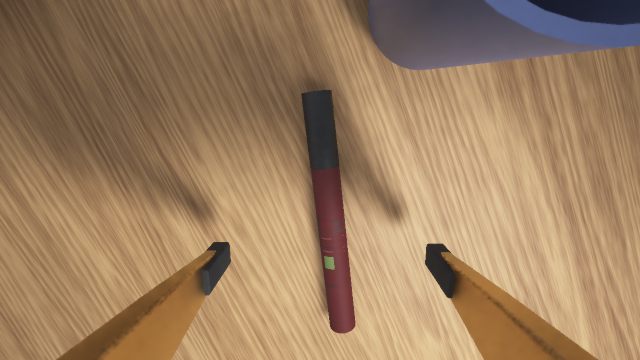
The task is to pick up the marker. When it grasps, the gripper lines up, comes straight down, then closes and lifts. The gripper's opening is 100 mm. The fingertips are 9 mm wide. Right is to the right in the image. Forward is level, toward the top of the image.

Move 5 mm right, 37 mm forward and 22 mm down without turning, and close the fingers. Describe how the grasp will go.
It's held firmly, and lifts cleanly.
